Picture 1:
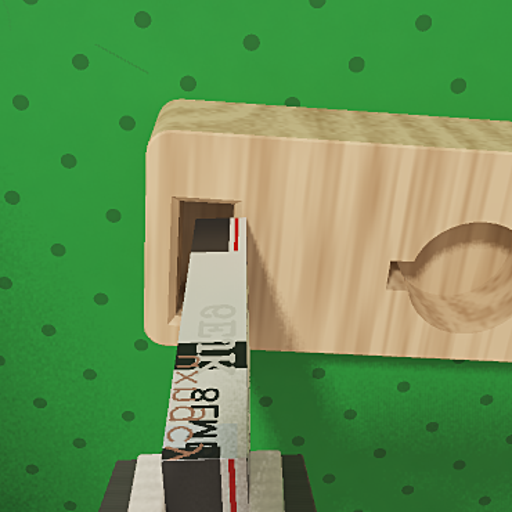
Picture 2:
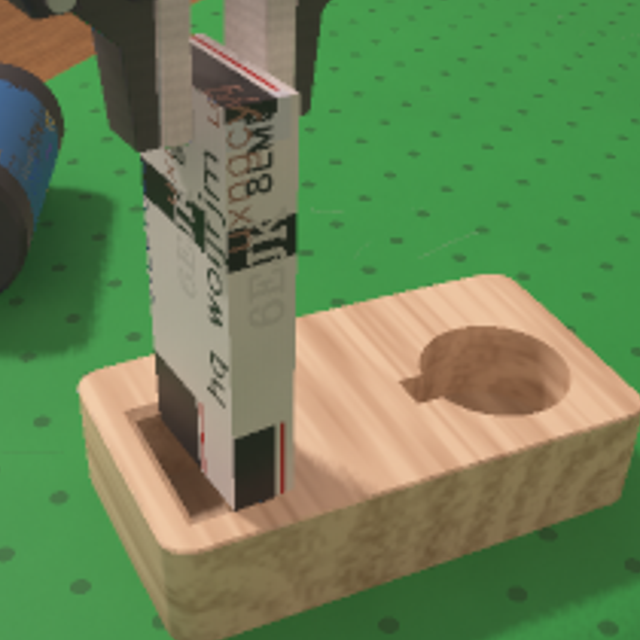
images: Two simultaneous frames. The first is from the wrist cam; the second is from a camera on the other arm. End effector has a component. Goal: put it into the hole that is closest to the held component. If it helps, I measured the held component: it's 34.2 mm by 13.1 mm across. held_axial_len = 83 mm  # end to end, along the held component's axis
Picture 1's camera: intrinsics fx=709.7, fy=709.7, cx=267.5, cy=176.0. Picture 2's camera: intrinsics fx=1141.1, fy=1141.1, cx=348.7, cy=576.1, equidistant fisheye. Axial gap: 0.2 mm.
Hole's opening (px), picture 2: [195, 453]
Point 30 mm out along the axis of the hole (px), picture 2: [188, 332]
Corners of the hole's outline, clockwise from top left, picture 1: [178, 203], [234, 207], [226, 322], [174, 319]
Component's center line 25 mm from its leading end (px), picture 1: [220, 329]
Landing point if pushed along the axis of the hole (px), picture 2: [223, 453]
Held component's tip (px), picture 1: [223, 274]
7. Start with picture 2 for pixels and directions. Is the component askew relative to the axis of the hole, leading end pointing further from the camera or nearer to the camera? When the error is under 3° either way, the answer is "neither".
neither
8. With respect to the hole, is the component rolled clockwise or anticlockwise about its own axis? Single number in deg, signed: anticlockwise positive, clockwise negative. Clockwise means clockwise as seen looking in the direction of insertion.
5.4
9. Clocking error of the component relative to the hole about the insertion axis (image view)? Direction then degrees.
CCW 5.4 deg
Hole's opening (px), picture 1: [203, 265]
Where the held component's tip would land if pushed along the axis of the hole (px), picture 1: [223, 274]
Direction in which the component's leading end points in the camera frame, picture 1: [-0.03, -0.39, 0.92]
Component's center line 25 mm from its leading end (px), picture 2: [220, 353]
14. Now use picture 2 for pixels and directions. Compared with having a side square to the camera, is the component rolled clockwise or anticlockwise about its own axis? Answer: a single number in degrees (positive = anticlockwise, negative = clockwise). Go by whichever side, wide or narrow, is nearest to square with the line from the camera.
26.3
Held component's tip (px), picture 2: [223, 452]
